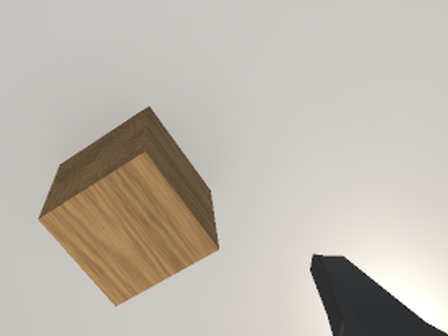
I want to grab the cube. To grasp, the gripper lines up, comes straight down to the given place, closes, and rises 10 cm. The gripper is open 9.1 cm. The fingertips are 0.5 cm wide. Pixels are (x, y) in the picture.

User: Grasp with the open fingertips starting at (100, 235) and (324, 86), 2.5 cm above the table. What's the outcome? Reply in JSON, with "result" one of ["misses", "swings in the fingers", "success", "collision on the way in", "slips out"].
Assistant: {"result": "collision on the way in"}
